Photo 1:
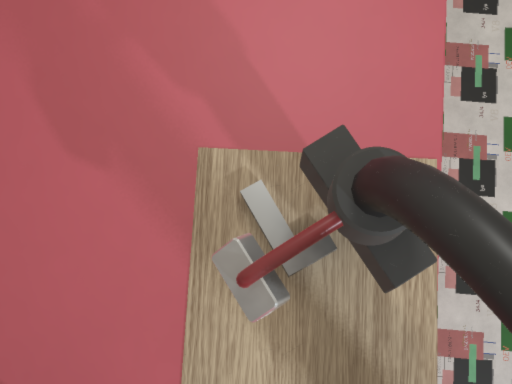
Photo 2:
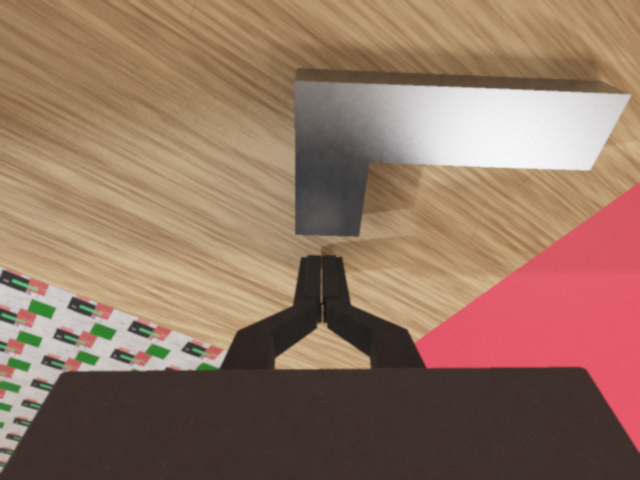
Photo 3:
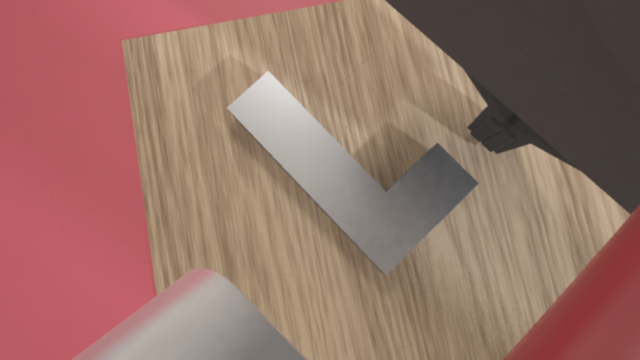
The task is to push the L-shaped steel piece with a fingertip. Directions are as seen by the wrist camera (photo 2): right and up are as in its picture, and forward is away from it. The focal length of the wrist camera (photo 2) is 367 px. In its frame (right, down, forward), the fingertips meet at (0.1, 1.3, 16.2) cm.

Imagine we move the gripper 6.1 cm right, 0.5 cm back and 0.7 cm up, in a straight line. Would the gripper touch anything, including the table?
No

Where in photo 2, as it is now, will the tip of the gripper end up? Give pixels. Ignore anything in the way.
(465, 253)

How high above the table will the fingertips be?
0.6 cm
